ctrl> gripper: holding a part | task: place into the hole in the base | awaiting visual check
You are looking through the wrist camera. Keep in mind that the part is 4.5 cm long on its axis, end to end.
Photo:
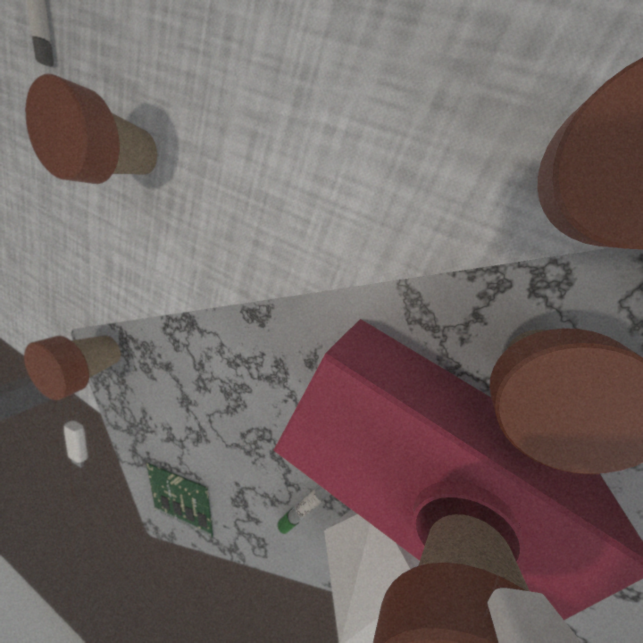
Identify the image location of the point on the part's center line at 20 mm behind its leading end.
(473, 616)
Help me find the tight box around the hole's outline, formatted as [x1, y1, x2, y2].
[416, 497, 519, 575]
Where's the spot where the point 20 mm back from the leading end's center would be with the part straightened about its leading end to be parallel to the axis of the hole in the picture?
(473, 629)
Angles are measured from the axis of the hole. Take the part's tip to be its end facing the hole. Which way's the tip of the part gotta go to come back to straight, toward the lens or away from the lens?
Toward
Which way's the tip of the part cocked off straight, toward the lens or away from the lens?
Away
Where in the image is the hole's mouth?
(464, 537)
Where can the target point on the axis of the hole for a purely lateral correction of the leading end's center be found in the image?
(465, 557)
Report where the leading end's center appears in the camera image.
(468, 552)
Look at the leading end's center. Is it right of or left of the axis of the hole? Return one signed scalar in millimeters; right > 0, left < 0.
0.9
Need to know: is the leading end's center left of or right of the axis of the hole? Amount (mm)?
right, 0.9 mm
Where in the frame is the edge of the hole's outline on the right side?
(519, 548)
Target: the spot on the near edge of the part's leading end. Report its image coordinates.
(466, 515)
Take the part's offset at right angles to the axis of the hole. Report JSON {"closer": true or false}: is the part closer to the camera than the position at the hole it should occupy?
{"closer": true}
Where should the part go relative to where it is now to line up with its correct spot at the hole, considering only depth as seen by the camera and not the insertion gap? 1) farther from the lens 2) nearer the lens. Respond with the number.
1
